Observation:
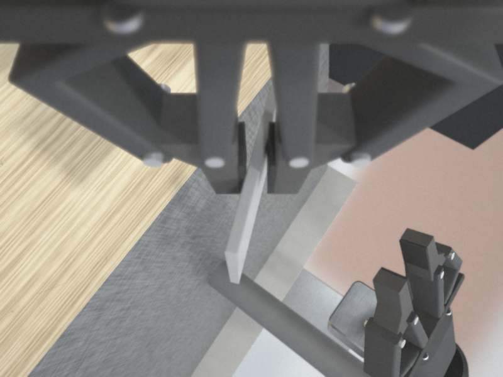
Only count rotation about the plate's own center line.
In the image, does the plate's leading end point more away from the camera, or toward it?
Away

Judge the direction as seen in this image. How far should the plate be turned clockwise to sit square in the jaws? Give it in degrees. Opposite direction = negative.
-13

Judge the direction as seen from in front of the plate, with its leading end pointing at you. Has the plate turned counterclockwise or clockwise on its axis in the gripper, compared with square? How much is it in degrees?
Counterclockwise, 13°
